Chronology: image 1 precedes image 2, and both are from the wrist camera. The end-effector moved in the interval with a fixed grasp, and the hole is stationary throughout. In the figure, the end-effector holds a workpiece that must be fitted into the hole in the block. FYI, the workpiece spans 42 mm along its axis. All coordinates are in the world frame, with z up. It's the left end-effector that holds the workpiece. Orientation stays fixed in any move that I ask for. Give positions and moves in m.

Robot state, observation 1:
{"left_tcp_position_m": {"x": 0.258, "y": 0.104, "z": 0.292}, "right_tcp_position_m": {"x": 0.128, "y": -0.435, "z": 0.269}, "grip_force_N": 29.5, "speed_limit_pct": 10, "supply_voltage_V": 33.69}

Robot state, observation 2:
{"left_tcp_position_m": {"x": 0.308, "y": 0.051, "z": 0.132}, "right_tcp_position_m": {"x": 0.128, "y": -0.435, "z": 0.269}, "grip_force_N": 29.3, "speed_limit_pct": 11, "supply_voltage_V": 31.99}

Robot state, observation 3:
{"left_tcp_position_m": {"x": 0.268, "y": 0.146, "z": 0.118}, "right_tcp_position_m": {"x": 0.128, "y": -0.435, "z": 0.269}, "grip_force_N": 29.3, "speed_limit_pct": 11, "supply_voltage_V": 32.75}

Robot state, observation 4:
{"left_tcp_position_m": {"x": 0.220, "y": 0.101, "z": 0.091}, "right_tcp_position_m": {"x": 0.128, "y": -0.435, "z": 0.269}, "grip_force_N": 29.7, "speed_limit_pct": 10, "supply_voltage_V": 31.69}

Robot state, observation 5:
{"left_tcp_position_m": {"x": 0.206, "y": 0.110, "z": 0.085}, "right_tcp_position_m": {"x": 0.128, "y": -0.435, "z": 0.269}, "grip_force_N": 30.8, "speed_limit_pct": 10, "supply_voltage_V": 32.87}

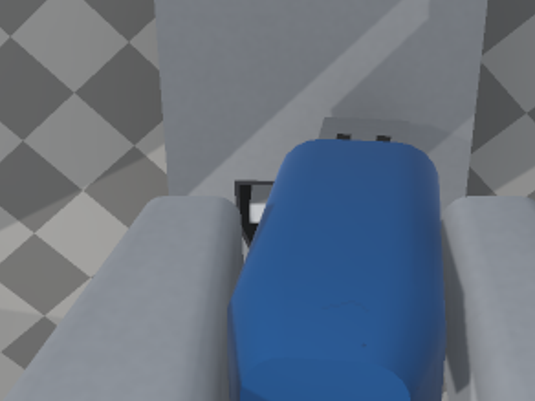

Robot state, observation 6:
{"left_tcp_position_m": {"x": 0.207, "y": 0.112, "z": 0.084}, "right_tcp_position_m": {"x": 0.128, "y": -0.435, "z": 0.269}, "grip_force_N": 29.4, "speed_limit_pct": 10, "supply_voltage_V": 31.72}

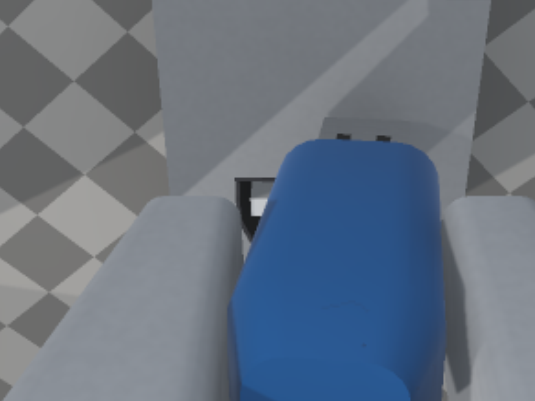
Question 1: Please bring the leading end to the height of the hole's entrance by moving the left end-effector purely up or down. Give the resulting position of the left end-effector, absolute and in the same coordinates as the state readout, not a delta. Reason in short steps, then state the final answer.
Now at {"x": 0.207, "y": 0.112, "z": 0.084}
Move by {"x": 0.000, "y": 0.000, "z": -0.001}
x: 0.207 + 0.000 = 0.207
y: 0.112 + 0.000 = 0.112
z: 0.084 - 0.001 = 0.083
Answer: {"x": 0.207, "y": 0.112, "z": 0.083}

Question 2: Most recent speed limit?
10%

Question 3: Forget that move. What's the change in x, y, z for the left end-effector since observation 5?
{"x": 0.001, "y": 0.002, "z": -0.001}
